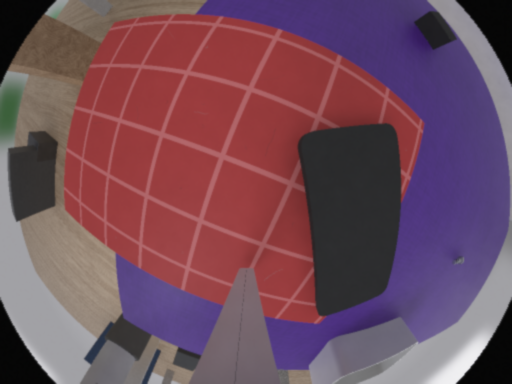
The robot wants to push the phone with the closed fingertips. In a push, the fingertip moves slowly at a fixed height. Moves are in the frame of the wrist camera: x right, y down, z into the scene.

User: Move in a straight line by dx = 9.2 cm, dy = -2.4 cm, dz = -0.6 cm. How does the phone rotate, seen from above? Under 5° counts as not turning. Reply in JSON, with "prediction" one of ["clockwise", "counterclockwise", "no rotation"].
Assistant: {"prediction": "no rotation"}
